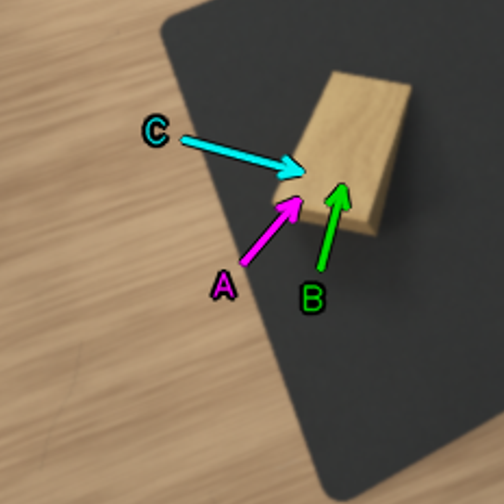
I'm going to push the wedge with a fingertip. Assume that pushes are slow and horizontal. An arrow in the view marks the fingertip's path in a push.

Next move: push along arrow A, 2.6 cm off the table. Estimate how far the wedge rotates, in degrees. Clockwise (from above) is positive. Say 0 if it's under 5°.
0
